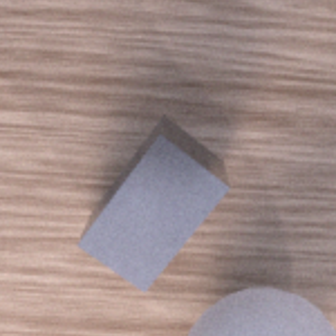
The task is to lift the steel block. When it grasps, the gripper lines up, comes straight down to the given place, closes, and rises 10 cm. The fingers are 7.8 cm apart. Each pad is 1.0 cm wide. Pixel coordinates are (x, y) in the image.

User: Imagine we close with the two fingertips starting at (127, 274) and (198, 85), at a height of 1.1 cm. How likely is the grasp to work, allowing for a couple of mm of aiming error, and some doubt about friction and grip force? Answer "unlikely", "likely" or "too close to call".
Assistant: likely
